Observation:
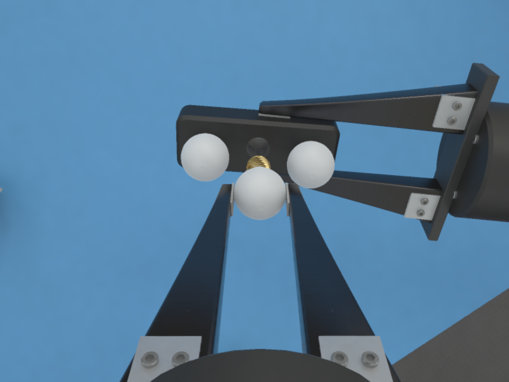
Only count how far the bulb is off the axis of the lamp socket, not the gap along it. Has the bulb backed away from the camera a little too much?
Yes
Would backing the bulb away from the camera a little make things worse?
Yes
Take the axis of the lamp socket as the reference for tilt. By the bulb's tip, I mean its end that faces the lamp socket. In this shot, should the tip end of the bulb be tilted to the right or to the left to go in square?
It should be tilted to the right.
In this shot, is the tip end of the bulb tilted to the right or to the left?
It's tilted to the left.
